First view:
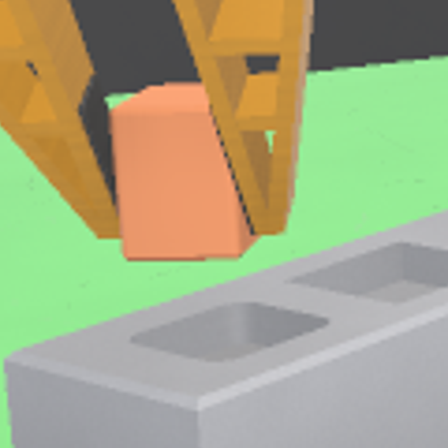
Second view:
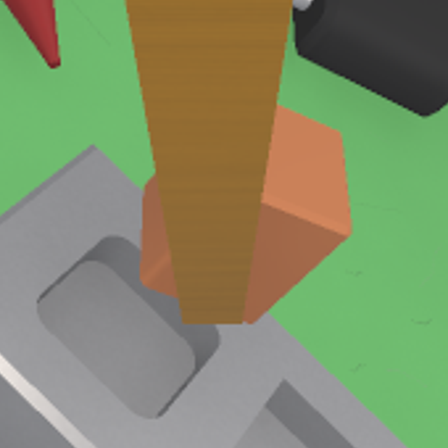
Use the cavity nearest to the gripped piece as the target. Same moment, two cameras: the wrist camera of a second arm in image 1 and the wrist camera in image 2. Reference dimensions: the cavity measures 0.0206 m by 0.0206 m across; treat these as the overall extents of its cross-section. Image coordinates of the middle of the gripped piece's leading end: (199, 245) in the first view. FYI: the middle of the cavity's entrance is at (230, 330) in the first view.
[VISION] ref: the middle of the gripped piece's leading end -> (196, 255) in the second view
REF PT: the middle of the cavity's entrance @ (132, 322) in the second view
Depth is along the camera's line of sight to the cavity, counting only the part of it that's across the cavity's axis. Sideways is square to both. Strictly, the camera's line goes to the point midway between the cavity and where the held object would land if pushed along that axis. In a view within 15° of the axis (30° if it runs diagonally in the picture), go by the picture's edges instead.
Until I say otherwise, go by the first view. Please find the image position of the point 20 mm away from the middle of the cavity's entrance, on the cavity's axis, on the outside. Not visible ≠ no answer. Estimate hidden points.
(218, 186)
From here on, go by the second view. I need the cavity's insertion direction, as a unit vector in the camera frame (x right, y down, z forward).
[-0.52, 0.57, 0.63]
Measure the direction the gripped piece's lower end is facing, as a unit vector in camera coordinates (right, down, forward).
[-0.52, 0.57, 0.63]
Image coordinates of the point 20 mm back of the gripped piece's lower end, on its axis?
(288, 160)
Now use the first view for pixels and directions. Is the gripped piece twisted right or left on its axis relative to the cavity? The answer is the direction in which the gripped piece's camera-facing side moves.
Right
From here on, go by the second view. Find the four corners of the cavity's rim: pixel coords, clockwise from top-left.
(25, 308), (115, 226), (228, 336), (150, 430)
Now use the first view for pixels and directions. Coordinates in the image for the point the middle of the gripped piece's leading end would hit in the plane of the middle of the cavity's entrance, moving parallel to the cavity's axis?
(206, 325)
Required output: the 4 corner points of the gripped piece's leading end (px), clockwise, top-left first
(127, 262), (164, 232), (268, 230), (237, 259)
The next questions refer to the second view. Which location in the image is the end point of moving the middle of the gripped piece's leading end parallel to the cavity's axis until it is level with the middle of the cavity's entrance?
(151, 302)
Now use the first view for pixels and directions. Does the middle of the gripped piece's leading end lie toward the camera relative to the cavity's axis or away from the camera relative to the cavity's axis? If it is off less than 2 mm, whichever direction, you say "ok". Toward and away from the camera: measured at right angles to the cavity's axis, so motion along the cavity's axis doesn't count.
Away
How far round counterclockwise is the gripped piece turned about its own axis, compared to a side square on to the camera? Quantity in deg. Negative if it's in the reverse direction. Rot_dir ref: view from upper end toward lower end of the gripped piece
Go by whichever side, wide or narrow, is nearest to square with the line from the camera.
-19
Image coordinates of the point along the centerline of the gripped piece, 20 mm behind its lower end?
(187, 100)
